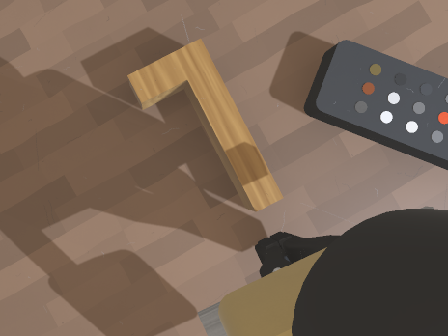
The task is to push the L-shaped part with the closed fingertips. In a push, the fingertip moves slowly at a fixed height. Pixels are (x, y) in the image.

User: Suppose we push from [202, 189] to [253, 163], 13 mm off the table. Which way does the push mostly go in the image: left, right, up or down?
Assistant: right

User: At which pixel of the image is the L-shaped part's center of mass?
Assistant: [209, 117]

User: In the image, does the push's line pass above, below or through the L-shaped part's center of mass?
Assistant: Below it

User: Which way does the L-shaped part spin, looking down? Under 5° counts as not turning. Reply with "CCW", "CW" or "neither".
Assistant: CCW
